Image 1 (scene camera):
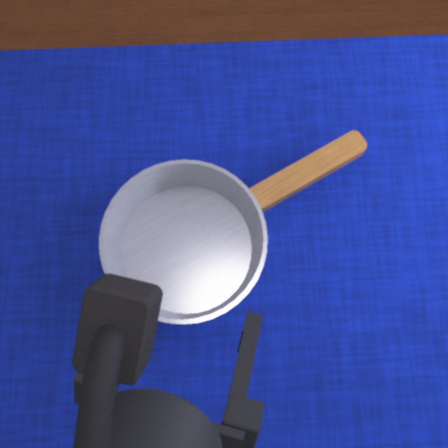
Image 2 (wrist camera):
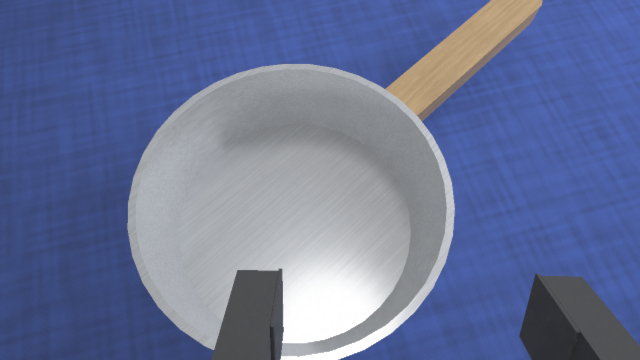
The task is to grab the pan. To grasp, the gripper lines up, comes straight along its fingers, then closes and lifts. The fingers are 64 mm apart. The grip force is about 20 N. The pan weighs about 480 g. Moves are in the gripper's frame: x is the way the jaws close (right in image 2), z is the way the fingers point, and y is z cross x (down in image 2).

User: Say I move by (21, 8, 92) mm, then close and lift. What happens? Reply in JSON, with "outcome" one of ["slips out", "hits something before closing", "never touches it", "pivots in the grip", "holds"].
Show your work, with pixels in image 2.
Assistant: Open fingertips: (346, 181) and (487, 184)
Their height above the table: 43 mm
Way in: clear.
The fingers overlap it by 11 mm from their tips.
Width at the pads: 5 mm
Once gripped, the pads press on it about 10° from head-on.
Weight: about 480 g
Center of mass: (307, 203)
That's more twist than the pads can resist.
Answer: {"outcome": "pivots in the grip"}
